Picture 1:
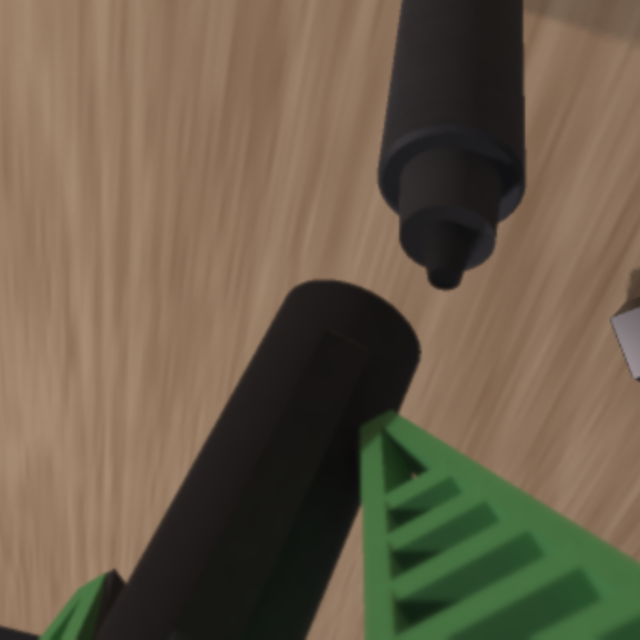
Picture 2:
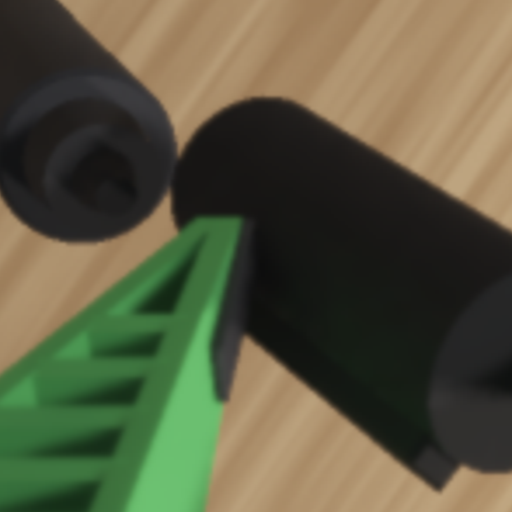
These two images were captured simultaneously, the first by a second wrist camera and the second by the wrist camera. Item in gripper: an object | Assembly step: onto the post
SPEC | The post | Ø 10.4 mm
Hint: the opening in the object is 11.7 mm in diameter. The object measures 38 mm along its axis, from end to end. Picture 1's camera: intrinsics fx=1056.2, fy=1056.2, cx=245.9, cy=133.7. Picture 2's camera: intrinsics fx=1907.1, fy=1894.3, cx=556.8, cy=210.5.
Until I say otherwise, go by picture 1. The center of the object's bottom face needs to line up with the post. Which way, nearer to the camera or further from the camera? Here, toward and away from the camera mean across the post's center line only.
nearer
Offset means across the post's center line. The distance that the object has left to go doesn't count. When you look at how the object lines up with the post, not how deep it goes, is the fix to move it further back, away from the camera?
No
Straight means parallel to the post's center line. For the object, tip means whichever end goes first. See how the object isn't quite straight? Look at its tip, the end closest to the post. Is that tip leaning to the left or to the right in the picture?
Right
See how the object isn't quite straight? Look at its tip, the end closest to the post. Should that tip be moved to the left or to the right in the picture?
Left
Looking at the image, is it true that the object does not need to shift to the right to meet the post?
No
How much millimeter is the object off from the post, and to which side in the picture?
8 mm to the left
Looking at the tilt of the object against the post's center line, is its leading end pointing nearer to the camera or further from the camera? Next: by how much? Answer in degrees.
1 degree nearer
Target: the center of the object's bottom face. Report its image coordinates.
(351, 331)
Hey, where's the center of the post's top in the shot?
(444, 279)
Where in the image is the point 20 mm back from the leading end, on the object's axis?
(267, 504)
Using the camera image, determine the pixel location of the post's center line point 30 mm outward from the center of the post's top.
(425, 582)
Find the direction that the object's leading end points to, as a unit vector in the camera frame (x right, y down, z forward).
[0.42, -0.60, 0.68]
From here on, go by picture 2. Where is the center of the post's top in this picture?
(116, 197)
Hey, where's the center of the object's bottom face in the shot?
(253, 182)
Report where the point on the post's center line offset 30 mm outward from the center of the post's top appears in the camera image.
(204, 312)
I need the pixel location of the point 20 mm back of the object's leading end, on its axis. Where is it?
(384, 273)
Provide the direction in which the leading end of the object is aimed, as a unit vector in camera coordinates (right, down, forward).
[-0.57, -0.33, 0.75]
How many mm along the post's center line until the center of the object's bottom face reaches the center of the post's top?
3 mm
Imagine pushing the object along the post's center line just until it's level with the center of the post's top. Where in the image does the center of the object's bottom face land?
(244, 174)
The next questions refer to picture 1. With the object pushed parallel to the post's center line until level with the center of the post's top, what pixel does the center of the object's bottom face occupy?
(354, 308)
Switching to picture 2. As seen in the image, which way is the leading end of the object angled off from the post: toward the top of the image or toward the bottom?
top
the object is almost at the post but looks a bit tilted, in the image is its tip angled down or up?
its tip is angled up.
